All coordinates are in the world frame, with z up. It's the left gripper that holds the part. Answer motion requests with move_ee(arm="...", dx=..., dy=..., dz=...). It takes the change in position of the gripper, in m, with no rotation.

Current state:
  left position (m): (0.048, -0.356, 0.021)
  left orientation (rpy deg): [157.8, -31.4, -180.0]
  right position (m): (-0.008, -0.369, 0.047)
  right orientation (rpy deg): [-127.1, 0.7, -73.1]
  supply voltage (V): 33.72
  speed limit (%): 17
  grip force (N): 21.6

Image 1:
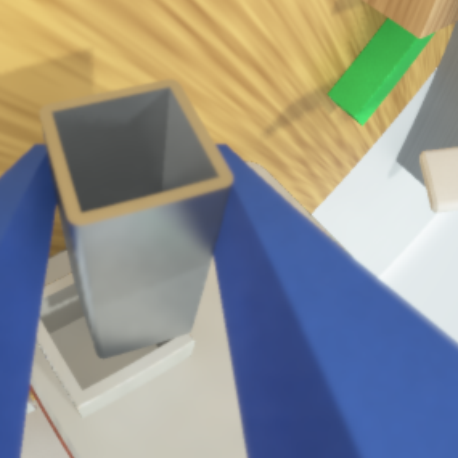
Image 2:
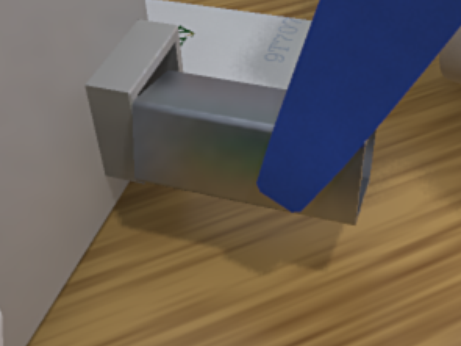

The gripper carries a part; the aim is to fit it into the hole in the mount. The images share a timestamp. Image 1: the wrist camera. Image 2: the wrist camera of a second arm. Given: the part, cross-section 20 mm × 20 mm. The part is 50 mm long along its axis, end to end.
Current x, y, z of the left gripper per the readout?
(0.048, -0.356, 0.021)

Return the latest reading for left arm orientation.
[157.8, -31.4, -180.0]
